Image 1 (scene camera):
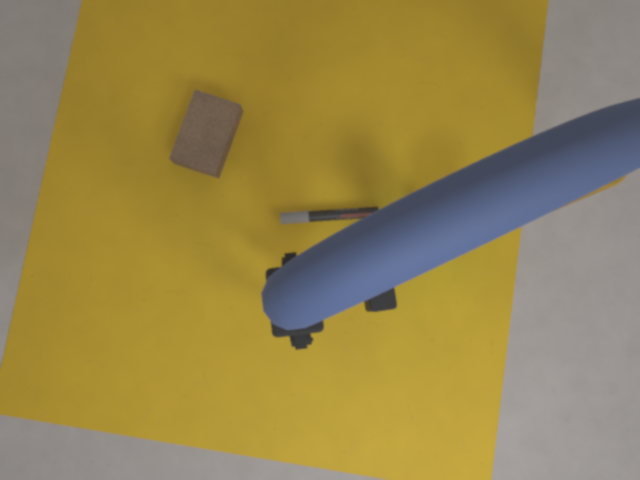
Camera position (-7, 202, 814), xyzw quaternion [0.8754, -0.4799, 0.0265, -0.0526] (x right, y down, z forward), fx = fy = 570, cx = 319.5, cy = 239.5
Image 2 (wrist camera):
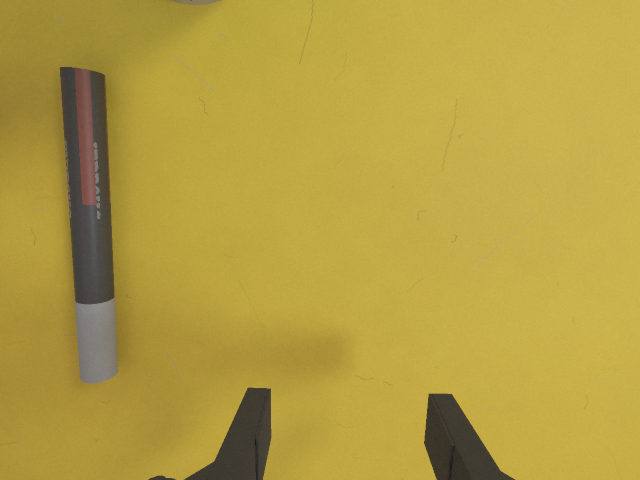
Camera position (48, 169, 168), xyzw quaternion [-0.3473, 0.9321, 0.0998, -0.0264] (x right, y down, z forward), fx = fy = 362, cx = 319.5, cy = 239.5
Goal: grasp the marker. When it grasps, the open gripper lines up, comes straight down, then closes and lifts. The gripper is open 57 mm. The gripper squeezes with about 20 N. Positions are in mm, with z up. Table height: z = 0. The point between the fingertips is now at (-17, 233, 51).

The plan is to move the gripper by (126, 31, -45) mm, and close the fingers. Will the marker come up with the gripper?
Yes

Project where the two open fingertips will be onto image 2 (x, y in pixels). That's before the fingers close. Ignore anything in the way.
(34, 233) and (156, 236)
